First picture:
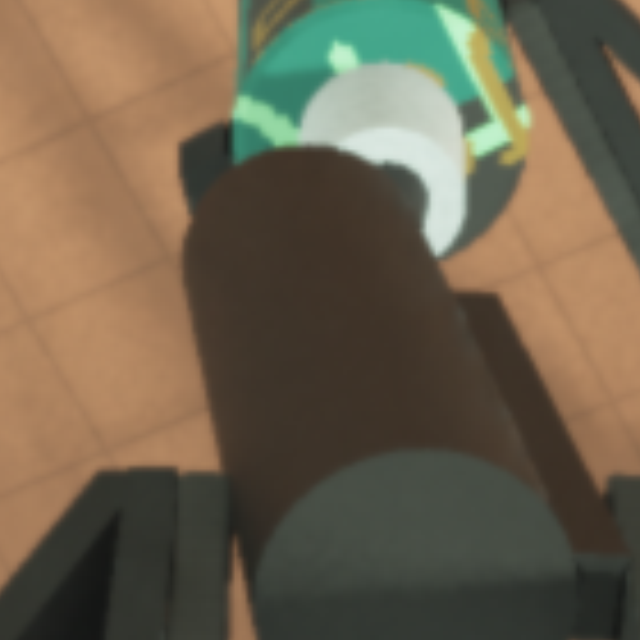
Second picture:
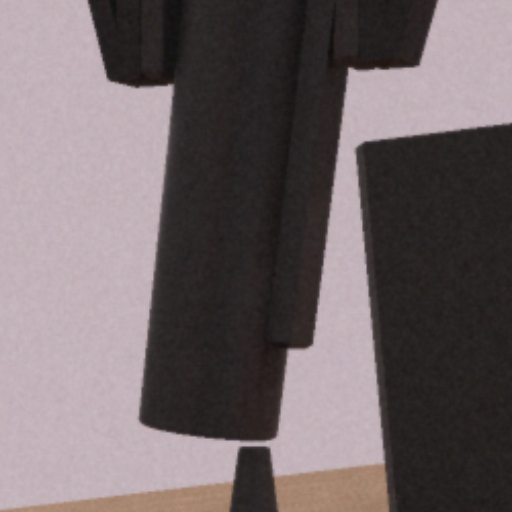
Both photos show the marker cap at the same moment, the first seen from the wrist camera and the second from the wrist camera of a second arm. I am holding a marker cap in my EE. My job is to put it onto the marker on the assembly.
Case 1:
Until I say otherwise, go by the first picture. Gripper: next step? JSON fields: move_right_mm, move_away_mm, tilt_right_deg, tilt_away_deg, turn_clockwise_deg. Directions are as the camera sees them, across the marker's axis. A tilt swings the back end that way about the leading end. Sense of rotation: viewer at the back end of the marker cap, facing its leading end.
{"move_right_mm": 4.6, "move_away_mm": 0.1, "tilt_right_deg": -6, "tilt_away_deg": 3, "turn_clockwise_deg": 0}
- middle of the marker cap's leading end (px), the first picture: (302, 258)
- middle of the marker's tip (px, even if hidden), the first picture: (390, 246)
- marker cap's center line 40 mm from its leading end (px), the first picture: (410, 586)
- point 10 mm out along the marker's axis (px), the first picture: (397, 320)
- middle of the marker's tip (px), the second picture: (254, 448)
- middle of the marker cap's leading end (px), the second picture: (207, 430)
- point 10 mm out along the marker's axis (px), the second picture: (255, 334)
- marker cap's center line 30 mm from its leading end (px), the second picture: (247, 85)
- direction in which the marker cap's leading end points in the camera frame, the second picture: [-0.11, 0.97, 0.19]
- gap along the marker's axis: 1.4 mm
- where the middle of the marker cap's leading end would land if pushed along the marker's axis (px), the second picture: (207, 445)
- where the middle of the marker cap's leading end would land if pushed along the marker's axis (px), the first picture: (302, 249)

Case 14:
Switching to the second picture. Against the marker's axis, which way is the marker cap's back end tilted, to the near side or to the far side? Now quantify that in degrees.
0°
